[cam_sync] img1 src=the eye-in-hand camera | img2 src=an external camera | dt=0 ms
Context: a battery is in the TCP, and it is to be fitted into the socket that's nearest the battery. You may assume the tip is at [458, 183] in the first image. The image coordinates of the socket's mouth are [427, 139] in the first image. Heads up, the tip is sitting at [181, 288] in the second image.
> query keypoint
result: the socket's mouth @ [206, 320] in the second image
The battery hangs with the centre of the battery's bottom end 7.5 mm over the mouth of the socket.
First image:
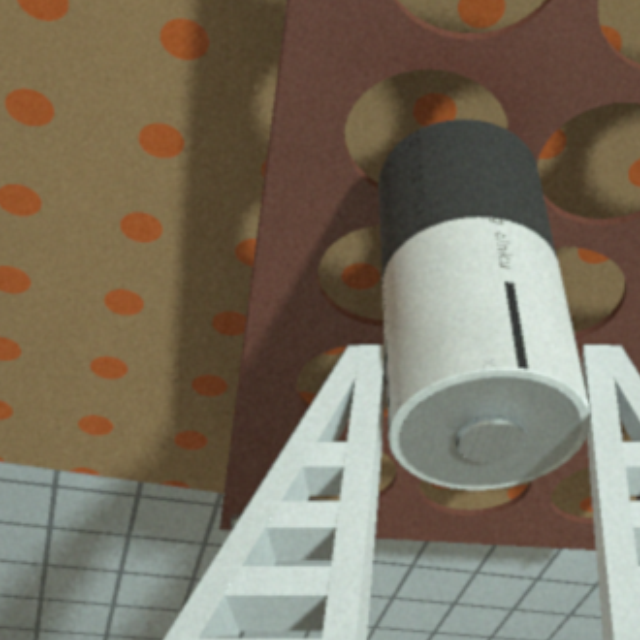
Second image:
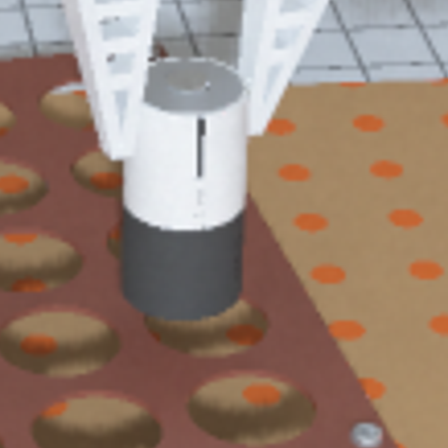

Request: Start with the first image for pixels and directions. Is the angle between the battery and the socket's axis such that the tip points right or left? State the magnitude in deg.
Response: left, 1°
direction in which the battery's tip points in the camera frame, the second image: [-0.04, 0.90, 0.42]
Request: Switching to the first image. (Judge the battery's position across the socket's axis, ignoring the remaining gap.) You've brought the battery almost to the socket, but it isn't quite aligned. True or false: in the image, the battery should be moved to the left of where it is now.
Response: True
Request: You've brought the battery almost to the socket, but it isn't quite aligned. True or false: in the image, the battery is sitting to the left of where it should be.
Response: False
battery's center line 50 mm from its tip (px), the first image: [490, 435]
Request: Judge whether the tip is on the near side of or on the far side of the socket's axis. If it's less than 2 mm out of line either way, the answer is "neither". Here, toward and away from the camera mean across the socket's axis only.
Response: far side
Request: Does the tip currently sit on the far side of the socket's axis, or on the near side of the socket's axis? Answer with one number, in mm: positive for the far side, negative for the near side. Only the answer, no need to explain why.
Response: 4
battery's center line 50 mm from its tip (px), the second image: [187, 85]
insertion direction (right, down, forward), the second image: [-0.06, 0.91, 0.42]
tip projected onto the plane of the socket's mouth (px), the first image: [455, 154]
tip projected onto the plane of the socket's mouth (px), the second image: [179, 318]
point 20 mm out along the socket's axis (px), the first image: [433, 220]
